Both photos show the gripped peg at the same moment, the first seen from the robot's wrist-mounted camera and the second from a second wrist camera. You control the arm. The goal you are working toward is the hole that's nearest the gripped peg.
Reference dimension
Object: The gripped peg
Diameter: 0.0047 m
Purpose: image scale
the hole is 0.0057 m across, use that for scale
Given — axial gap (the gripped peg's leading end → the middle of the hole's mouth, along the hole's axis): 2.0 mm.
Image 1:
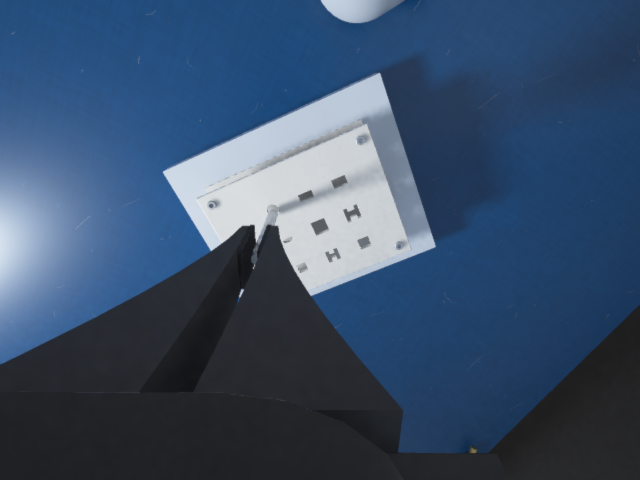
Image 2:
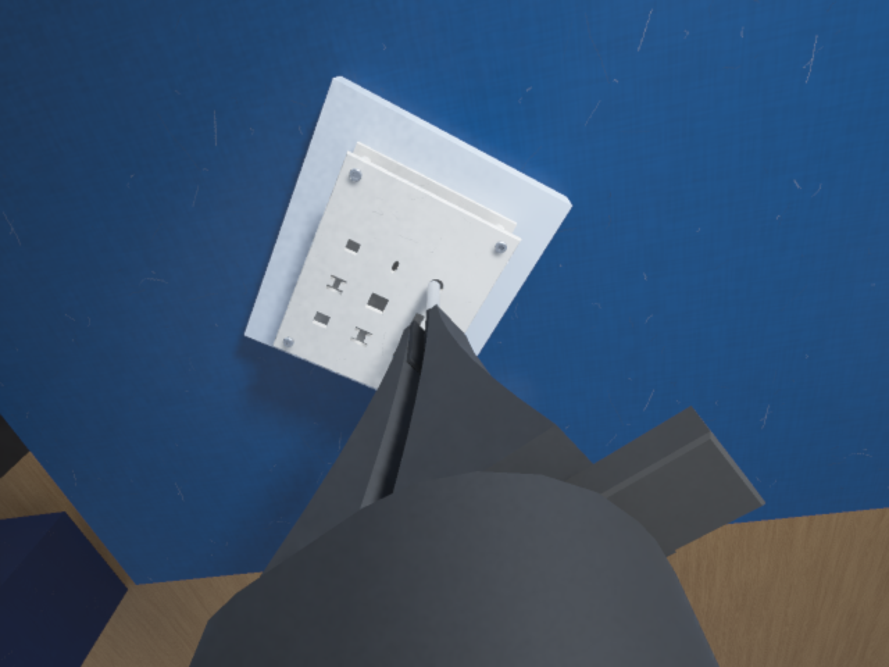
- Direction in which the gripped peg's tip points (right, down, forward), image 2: [-0.01, -0.46, 0.89]
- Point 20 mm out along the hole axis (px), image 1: [270, 225]
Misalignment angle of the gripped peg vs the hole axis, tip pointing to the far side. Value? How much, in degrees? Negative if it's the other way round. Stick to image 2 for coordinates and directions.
2
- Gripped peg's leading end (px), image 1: [273, 213]
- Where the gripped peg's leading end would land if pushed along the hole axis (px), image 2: [433, 284]
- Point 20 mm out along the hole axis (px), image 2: [433, 310]
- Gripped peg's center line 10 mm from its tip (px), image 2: [433, 296]
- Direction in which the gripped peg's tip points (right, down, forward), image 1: [0.01, -0.40, 0.92]
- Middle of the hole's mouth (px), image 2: [436, 286]
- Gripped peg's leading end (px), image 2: [433, 286]
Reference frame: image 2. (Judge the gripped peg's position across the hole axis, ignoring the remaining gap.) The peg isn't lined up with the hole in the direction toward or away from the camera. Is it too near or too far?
Too near
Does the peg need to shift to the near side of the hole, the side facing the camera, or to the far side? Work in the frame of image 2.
far
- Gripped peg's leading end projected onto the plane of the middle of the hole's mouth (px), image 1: [273, 212]
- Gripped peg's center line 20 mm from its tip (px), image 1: [267, 229]
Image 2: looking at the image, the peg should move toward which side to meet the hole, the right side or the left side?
the right side
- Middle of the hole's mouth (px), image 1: [273, 210]
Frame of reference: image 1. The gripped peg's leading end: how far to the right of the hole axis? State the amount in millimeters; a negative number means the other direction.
0.3
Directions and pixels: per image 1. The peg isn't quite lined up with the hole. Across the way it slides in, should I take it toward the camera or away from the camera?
toward
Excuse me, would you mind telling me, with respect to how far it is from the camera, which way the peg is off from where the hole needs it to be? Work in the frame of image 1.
Too far from the camera
